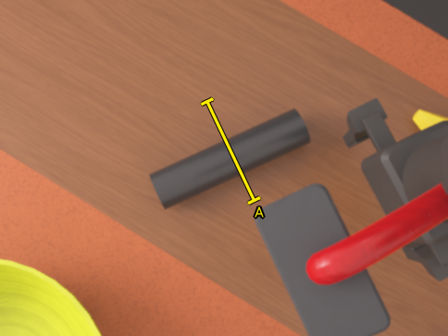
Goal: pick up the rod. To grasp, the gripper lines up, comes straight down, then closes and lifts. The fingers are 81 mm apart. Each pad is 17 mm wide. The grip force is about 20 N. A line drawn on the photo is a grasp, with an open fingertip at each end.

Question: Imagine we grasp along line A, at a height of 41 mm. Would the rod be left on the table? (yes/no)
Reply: yes
